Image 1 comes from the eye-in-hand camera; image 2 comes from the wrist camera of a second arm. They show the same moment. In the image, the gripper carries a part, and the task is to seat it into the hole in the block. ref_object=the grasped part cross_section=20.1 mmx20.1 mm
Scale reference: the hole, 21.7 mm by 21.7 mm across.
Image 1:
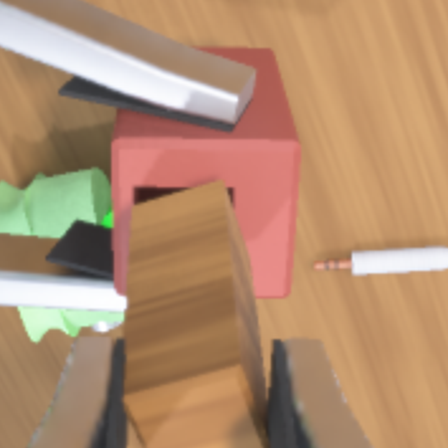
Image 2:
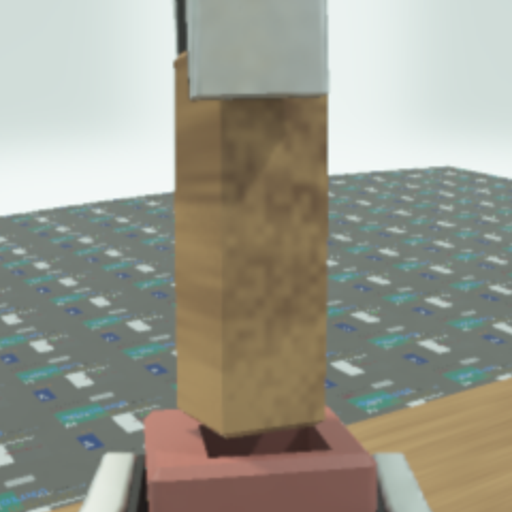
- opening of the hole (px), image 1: (183, 231)
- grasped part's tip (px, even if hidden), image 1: (191, 229)
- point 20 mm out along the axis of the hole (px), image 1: (183, 277)
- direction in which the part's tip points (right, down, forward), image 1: [0.01, -0.55, 0.83]
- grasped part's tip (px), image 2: (249, 419)
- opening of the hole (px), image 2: (261, 436)
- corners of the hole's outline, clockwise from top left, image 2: (198, 424), (308, 417), (332, 450), (207, 458)
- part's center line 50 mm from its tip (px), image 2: (248, 143)
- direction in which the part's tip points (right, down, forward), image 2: [0.00, 0.96, 0.27]
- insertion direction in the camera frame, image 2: [0.03, 0.96, 0.28]
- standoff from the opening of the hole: 3 mm
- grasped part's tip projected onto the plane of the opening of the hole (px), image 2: (249, 434)
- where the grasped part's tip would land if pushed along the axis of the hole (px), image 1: (191, 223)
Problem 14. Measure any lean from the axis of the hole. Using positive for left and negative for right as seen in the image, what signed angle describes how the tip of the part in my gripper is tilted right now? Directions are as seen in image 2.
2°
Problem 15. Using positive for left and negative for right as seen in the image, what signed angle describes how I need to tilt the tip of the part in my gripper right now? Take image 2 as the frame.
-2°
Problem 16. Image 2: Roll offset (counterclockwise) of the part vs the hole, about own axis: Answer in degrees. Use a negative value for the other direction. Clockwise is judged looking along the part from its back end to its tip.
19
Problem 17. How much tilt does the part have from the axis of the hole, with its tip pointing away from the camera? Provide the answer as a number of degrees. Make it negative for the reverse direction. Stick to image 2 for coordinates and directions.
-1
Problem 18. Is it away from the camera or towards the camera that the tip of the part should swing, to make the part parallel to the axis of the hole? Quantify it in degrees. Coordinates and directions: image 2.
away, 1°
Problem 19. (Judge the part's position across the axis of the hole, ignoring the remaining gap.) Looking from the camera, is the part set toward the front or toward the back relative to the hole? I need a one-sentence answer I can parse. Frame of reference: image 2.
It is set toward the back.
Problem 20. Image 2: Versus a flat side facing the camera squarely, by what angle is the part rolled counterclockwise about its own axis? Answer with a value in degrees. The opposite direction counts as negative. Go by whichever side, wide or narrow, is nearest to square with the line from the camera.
27
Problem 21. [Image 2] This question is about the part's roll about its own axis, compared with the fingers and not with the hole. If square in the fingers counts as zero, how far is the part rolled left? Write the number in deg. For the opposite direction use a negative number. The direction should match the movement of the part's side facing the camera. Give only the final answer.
-19
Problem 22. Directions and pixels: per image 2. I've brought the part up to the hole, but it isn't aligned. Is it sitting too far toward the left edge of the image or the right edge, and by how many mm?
The left edge, 2 mm
